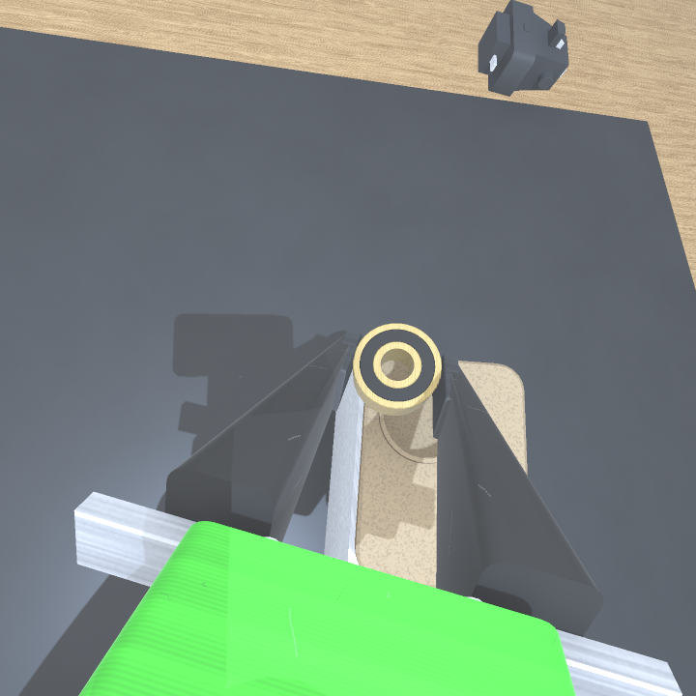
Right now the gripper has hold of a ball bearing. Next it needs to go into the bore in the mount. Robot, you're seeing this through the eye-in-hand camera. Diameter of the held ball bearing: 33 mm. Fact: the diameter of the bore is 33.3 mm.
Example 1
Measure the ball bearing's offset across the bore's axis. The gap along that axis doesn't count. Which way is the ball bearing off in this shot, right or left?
It's off to the left.
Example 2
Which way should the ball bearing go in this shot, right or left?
It should go right.
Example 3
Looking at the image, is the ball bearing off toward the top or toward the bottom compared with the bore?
It's off toward the top of the image.
